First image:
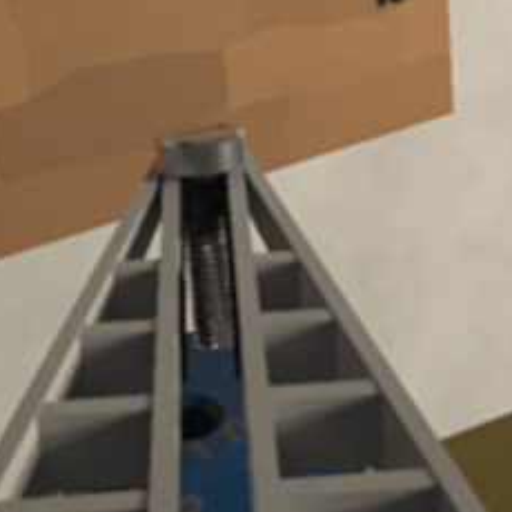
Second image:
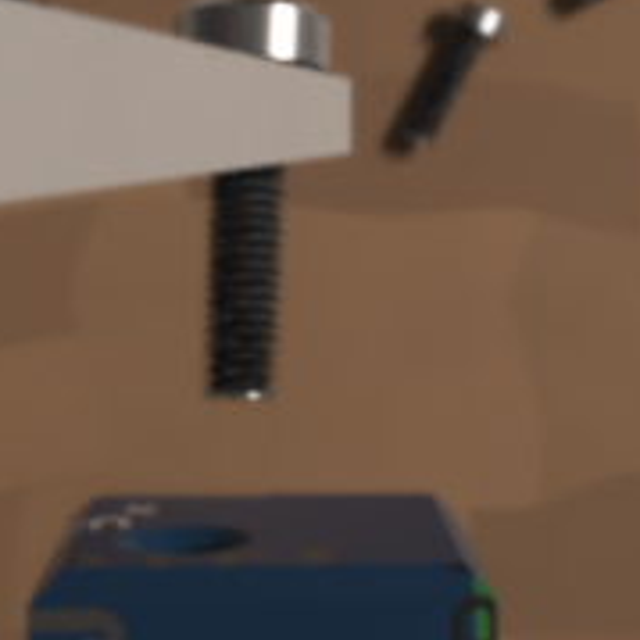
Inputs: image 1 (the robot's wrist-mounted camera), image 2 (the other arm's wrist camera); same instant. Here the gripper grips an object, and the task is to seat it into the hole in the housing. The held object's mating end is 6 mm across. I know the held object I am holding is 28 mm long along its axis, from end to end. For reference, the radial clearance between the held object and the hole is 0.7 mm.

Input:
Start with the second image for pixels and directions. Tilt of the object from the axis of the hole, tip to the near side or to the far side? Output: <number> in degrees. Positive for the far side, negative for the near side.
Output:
-10
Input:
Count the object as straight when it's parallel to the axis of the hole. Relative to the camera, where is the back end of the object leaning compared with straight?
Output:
Away from the camera
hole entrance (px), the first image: [186, 416]
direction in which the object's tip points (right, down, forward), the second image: [-0.04, 1.00, -0.05]
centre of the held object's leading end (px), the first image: [215, 341]
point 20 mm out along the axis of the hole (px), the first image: [180, 283]
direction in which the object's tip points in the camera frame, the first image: [0.07, 0.99, 0.13]
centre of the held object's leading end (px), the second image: [238, 398]
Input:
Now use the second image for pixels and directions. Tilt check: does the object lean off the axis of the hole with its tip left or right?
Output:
left
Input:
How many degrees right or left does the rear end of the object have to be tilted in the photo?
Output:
3° left.
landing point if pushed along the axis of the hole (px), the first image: [218, 410]
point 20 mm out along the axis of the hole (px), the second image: [182, 268]
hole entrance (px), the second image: [184, 539]
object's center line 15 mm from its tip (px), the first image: [206, 230]
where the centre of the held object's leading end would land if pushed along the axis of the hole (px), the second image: [239, 542]
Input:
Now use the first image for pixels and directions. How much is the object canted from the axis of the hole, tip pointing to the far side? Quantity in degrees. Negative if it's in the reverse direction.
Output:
-10
